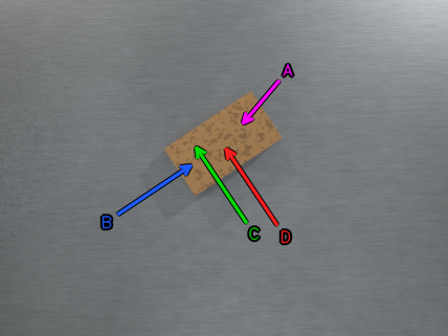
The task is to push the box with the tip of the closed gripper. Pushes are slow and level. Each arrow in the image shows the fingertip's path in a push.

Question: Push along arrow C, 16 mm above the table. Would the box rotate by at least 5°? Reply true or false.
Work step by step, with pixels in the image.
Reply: The push goes from (246, 222) to (196, 148).
In the image, it goes mostly up.
The center of mass is at (222, 143).
The push's line passes left of the center of mass.
Pushing up, left of the center of mass, turns it clockwise.
Answer: true
